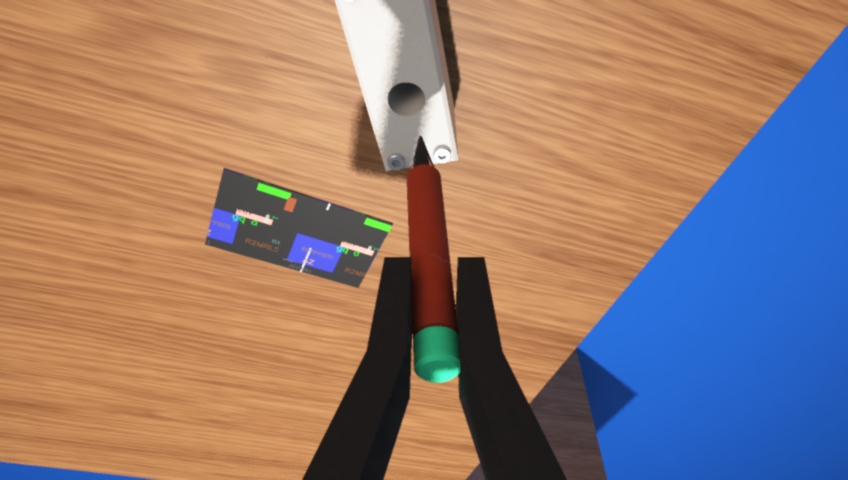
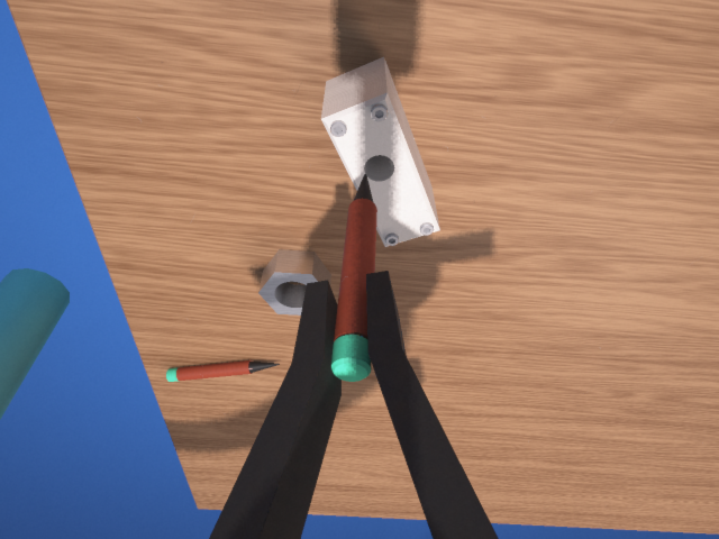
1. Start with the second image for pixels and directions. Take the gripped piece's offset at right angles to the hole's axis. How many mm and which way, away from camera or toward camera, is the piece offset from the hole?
5.7 mm toward the camera.

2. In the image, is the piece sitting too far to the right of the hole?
No

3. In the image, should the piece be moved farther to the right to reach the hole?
Yes

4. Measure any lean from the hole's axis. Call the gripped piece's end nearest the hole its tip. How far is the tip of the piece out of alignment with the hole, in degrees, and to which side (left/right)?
3 degrees, right

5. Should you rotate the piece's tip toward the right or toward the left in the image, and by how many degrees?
Toward the left, 3°

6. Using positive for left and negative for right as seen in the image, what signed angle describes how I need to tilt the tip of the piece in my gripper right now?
3°
